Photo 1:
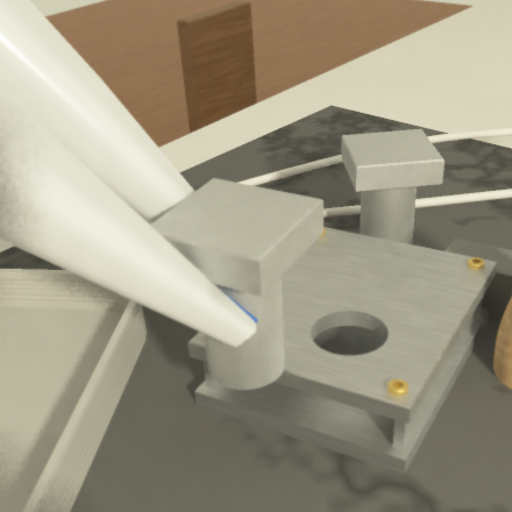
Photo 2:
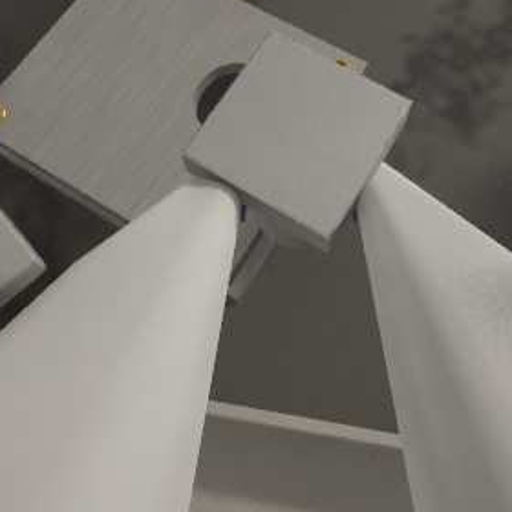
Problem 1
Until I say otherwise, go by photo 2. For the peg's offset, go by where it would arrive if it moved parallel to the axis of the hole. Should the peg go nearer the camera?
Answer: No

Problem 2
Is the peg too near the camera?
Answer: Yes

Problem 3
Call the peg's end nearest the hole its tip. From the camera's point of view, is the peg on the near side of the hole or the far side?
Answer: The near side.

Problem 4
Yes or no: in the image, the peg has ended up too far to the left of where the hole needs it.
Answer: No

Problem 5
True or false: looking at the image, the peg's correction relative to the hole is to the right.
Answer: False

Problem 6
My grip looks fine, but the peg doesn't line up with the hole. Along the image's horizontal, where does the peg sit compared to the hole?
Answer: To the right of it.
